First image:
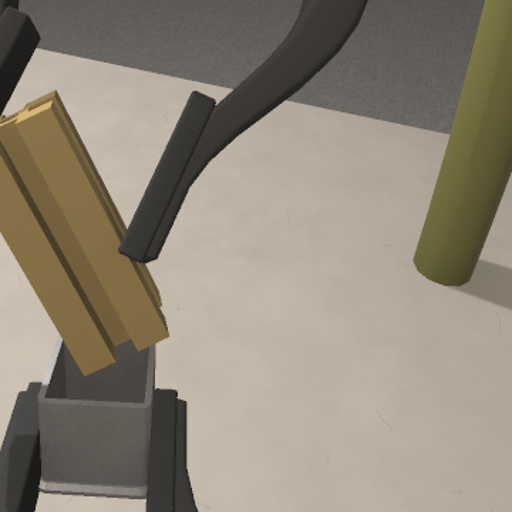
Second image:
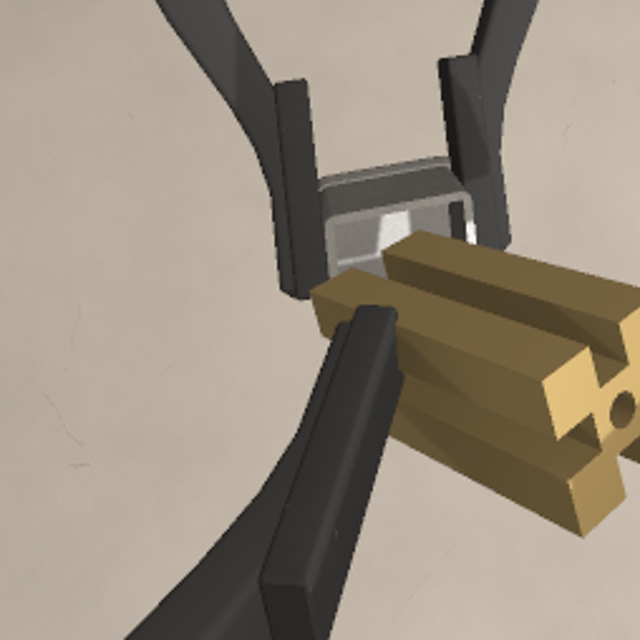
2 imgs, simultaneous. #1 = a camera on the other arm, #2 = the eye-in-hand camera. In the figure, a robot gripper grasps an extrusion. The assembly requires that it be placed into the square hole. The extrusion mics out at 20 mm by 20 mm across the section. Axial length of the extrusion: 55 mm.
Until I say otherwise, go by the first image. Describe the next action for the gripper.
Tilt the extrusion's rear end 25° to the right and 3° toward the viewer, pivoting on its leading end. Turn it 10° clockwise, as seen from its rear end. Move the extrusion 5.3 mm to the left and 2.6 mm toward the viewer. Then slide it straight in.
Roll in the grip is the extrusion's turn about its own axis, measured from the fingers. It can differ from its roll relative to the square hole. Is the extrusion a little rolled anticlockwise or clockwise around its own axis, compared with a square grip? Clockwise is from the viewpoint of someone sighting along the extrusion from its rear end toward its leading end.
anticlockwise
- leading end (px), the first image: (124, 330)
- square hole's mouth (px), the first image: (101, 367)
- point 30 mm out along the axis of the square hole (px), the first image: (99, 248)
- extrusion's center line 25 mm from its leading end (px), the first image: (75, 240)
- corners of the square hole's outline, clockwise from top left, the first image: (64, 335), (150, 340), (144, 403), (44, 397)
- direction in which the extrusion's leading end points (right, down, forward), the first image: [0.41, 0.87, 0.27]
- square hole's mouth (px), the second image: (406, 275)
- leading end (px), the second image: (382, 317)
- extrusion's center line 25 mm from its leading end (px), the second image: (476, 353)
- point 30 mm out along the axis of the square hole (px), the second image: (432, 341)
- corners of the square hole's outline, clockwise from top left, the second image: (333, 224), (463, 199), (476, 323), (346, 353)
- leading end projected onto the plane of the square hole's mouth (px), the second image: (377, 301)
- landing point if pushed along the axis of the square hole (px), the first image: (124, 358)
